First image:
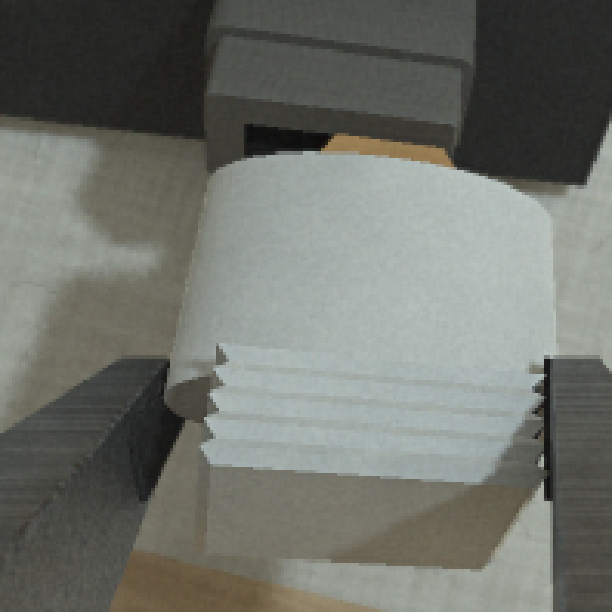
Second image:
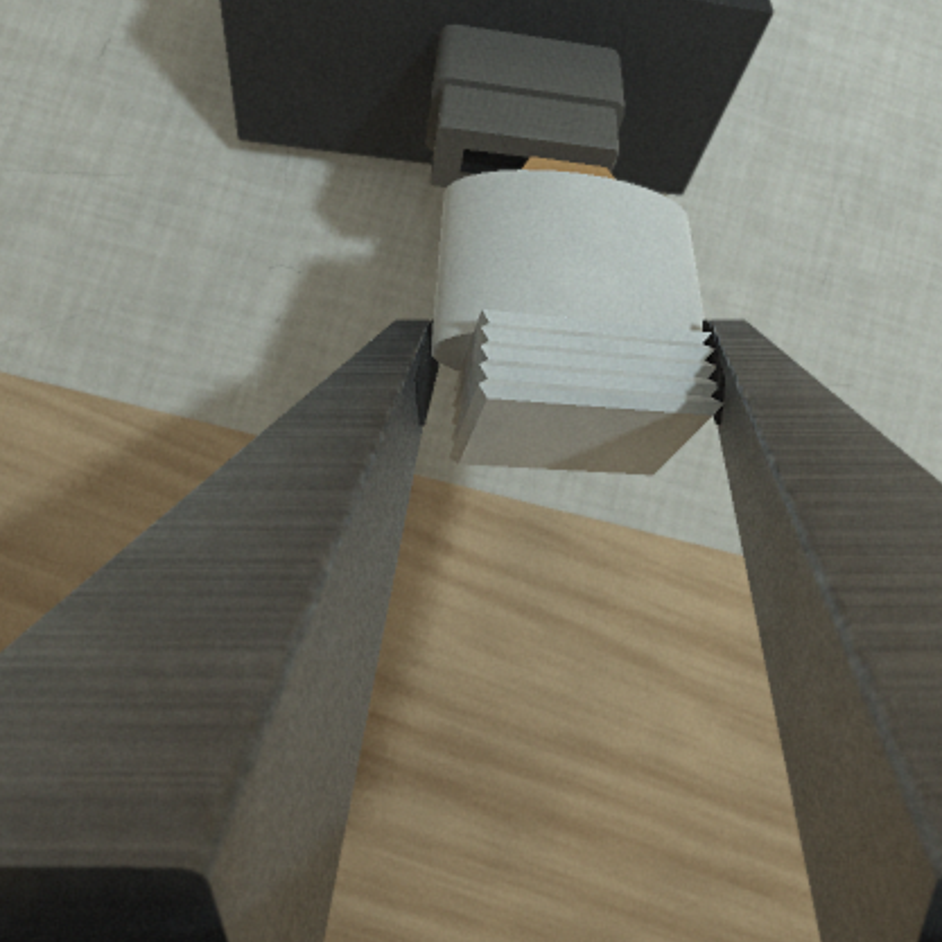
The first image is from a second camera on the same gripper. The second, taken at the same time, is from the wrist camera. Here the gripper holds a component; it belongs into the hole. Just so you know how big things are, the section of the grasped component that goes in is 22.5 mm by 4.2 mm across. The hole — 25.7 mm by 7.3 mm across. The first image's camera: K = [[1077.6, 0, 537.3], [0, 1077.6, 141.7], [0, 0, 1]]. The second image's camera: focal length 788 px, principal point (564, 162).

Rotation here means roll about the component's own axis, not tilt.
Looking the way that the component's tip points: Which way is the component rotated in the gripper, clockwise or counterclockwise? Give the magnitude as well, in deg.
clockwise, 15 deg
